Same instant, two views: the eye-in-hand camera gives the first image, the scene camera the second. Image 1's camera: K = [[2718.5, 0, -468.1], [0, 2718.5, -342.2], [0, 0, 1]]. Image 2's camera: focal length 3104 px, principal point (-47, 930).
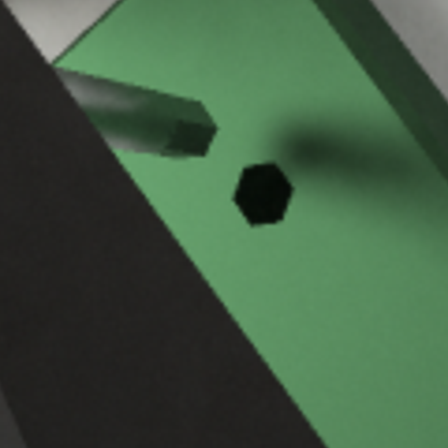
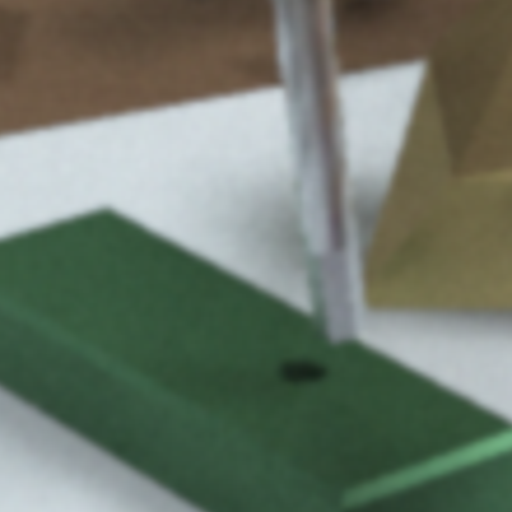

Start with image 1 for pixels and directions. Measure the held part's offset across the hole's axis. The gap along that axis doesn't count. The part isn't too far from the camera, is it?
Yes, it is.
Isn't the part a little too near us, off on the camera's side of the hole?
No
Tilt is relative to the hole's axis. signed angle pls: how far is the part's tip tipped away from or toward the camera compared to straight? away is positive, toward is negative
+11°
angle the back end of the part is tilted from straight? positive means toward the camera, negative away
+11°
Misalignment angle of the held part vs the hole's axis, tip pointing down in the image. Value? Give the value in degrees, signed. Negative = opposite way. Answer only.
-1
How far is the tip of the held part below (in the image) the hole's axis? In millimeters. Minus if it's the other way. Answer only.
-4
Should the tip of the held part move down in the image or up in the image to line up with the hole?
down
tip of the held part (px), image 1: (189, 130)
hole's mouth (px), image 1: (262, 194)
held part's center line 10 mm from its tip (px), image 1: (145, 121)
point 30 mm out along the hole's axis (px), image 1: (71, 146)
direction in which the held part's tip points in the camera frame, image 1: [0.56, 0.22, 0.80]
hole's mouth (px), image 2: (301, 371)
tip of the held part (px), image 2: (341, 335)
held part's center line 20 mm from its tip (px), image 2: (318, 147)
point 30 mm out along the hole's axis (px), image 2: (319, 97)
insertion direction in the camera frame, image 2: [0.01, 0.81, 0.59]
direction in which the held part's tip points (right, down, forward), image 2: [0.18, 0.84, 0.52]
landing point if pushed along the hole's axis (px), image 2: (336, 391)
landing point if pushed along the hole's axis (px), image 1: (228, 140)
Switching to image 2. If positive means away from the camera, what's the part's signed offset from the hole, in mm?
-4 mm
